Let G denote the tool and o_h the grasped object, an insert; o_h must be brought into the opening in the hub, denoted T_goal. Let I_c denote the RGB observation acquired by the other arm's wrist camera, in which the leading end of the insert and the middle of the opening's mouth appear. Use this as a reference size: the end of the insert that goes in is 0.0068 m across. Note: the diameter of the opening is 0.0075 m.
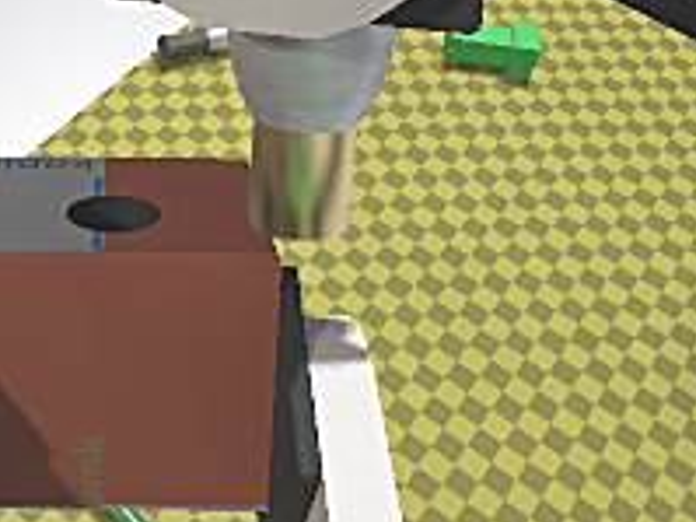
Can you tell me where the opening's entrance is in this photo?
(113, 213)
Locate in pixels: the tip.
(298, 222)
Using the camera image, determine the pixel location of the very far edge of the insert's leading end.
(295, 202)
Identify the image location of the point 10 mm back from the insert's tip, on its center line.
(307, 81)
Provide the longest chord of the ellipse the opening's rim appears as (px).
95 px
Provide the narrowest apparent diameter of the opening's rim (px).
37 px
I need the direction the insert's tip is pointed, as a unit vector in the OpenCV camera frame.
[-0.01, 0.96, 0.29]
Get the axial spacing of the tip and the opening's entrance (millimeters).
5 mm
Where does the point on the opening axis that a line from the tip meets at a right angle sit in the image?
(114, 158)
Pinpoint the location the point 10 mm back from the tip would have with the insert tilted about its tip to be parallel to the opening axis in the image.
(307, 81)
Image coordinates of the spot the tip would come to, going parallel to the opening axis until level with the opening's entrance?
(294, 283)
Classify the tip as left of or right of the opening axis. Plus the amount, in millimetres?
right, 13 mm
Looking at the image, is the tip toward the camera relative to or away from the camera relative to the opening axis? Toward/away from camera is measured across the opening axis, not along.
toward
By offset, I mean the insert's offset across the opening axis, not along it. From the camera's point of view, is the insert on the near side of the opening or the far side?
The near side.
